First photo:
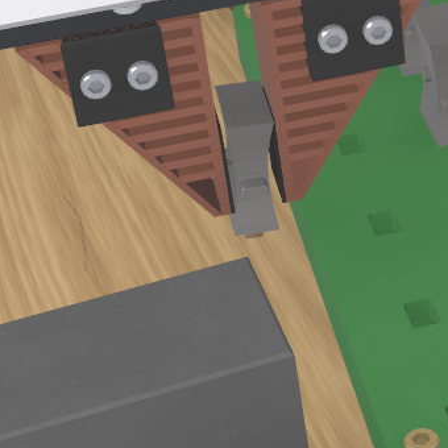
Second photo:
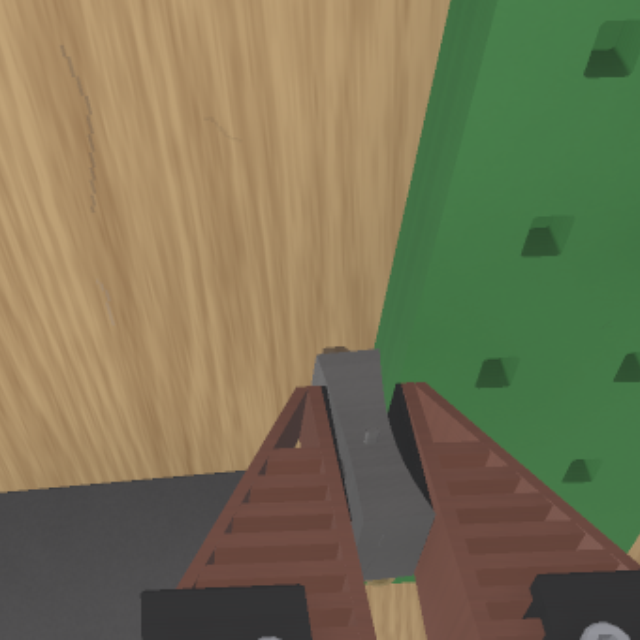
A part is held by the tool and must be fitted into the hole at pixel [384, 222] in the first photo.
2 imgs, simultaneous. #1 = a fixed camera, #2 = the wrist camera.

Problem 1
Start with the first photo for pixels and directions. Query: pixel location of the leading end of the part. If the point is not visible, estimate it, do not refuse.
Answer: (252, 231)
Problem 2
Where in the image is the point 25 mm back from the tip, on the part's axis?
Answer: (244, 121)
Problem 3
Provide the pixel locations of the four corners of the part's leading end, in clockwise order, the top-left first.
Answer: (242, 226), (258, 223), (262, 236), (246, 239)
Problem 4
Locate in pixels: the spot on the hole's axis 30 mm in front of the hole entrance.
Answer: (370, 91)
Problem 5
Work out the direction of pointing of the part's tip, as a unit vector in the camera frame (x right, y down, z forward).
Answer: [0.00, 0.84, 0.55]
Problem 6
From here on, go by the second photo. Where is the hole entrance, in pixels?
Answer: (497, 372)
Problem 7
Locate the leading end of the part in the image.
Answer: (332, 356)
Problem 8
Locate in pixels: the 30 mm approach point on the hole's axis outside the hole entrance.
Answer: (565, 572)
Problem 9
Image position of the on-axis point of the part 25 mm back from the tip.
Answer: (380, 520)
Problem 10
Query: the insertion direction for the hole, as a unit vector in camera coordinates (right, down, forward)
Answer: [-0.04, -0.69, 0.72]
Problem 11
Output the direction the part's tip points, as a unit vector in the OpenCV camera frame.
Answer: [-0.12, -0.68, 0.72]
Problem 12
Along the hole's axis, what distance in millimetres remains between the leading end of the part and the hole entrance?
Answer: 0.3 mm
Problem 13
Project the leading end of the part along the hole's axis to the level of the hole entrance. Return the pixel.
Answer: (331, 354)
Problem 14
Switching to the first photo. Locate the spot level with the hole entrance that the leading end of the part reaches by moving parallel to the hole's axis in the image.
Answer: (252, 232)
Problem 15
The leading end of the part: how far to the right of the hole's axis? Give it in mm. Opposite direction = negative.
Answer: -25.3
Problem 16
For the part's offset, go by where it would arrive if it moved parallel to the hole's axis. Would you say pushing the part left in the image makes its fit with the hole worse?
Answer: Yes
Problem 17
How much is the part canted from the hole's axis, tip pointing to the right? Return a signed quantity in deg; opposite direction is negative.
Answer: -4
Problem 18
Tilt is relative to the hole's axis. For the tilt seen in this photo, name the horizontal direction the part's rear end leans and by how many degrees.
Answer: Right, 4°
